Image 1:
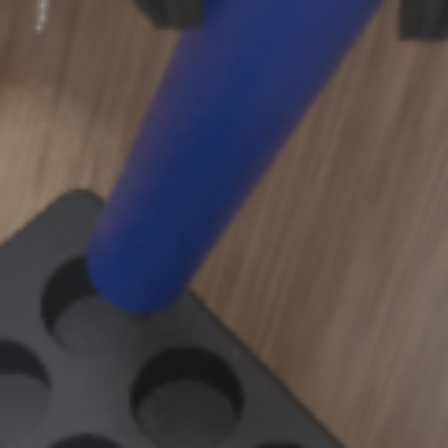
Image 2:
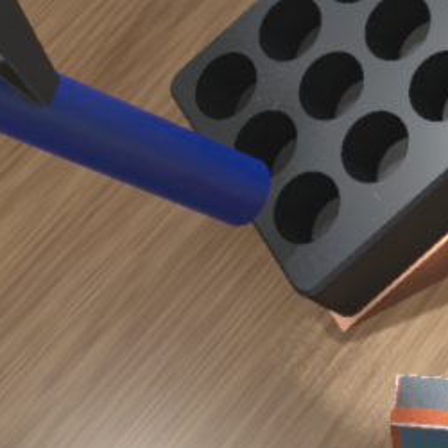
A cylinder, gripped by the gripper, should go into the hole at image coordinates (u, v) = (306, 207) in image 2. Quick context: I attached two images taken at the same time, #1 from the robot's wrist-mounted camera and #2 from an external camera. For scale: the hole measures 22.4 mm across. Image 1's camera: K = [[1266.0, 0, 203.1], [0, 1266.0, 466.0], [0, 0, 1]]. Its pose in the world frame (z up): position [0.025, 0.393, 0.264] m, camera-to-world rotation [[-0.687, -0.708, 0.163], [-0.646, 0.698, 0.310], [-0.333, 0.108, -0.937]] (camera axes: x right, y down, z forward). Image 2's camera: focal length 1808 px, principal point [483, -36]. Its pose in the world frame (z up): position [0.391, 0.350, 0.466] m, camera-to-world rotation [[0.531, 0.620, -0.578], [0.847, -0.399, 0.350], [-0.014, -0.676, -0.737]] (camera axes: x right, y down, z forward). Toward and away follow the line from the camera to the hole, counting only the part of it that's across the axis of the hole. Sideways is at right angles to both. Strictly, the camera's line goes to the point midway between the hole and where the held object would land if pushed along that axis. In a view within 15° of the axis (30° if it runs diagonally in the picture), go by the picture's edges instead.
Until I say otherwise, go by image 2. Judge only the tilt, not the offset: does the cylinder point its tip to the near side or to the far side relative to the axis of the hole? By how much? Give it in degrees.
near side, 13°
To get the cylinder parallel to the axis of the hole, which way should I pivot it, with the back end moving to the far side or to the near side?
near side
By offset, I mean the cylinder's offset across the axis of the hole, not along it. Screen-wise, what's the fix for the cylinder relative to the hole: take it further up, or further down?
Take it further up on the screen.
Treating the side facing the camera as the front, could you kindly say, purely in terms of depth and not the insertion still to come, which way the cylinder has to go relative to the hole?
Toward the front
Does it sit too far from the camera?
Yes.
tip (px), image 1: [139, 262]
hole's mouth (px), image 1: [96, 304]
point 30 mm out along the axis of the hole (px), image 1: [84, 244]
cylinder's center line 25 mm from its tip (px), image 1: [170, 205]
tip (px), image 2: [245, 192]
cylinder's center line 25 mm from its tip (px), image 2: [180, 165]
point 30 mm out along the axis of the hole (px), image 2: [252, 175]
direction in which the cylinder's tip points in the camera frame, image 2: [0.62, 0.38, 0.68]
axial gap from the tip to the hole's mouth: 18.8 mm
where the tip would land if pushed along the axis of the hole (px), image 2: [278, 212]
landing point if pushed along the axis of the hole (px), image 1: [142, 298]
